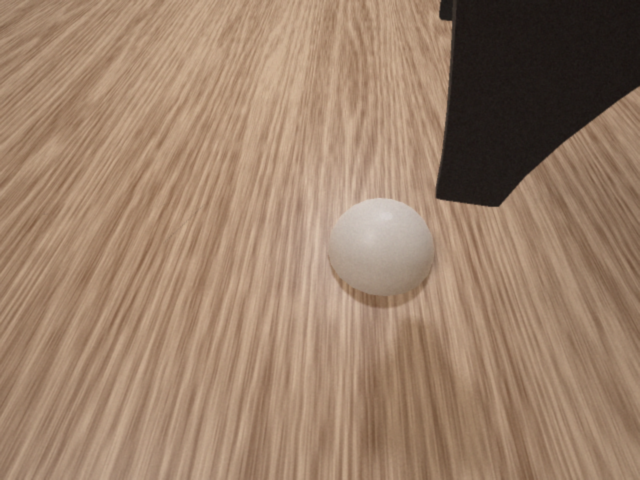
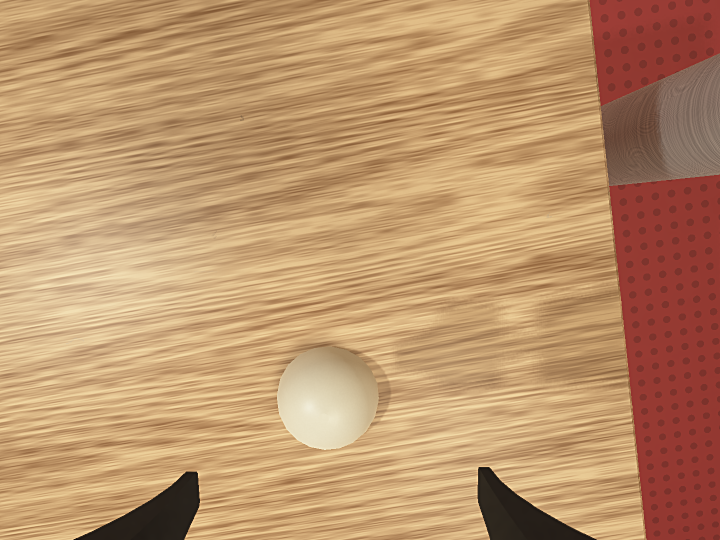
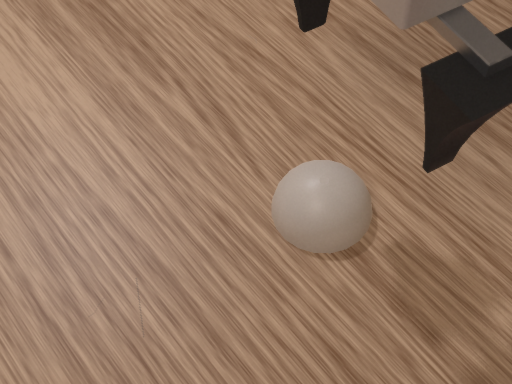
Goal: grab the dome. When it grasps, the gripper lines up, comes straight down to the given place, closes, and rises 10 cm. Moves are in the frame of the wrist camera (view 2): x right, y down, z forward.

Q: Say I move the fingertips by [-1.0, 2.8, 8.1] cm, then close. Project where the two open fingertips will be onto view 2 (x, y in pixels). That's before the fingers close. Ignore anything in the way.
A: [237, 465] and [415, 462]

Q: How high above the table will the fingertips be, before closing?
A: 2.0 cm

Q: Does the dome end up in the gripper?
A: No.
